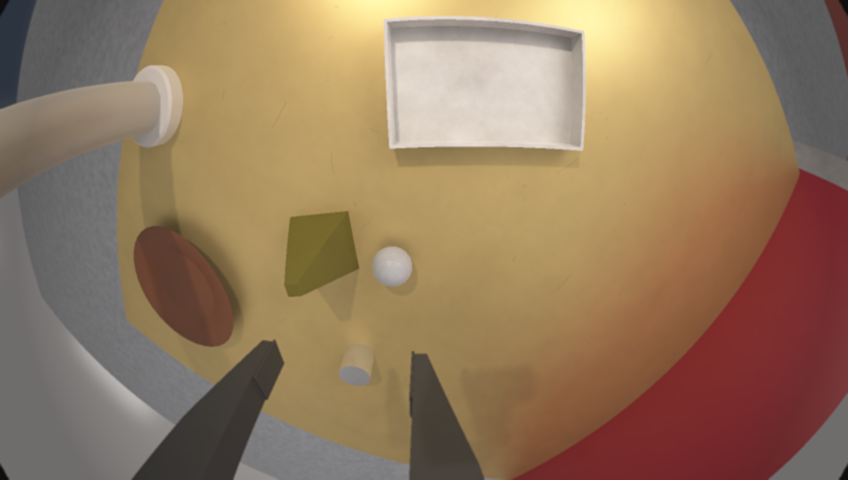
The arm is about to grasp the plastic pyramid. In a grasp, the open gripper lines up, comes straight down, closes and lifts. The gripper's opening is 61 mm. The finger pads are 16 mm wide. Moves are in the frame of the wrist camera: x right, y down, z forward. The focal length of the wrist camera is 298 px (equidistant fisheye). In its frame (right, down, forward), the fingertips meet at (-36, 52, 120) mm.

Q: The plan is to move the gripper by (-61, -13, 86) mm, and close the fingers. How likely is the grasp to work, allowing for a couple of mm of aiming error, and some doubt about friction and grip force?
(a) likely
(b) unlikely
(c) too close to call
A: c
